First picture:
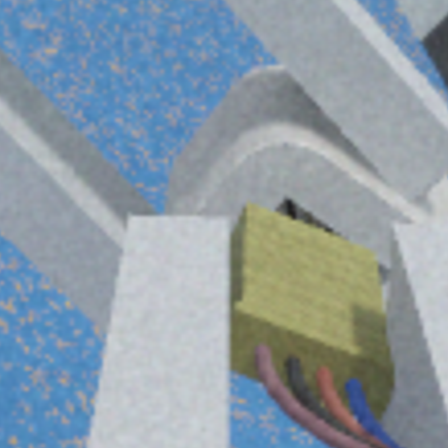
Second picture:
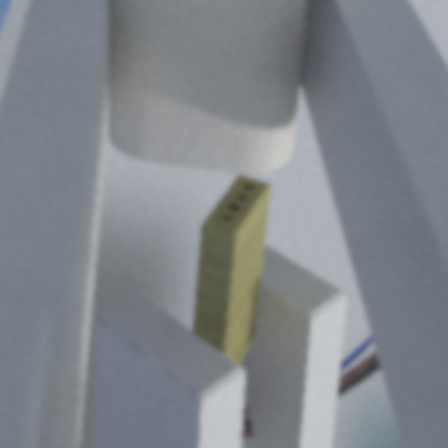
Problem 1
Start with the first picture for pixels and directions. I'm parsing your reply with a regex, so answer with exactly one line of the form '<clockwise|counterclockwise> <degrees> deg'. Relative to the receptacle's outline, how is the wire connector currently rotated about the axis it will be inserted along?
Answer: counterclockwise 14.5 deg
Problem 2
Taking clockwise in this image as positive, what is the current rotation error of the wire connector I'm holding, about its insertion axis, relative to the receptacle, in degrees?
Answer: -14.5°
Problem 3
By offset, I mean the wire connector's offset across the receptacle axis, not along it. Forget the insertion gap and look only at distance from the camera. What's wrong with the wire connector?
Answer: Too close to the camera.
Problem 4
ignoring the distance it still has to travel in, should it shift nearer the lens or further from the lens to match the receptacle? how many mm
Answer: further from the lens, 5.5 mm
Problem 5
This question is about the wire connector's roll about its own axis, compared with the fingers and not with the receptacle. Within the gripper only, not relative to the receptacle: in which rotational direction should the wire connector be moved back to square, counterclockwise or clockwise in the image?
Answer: Counterclockwise
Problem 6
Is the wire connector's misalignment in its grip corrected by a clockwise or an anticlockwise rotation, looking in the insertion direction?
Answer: Anticlockwise
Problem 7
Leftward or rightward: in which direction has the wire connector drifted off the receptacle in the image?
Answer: Leftward
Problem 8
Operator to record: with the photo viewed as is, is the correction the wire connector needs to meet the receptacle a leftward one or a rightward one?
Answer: Rightward
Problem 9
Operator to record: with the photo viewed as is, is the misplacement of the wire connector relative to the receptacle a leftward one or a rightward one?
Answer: Leftward
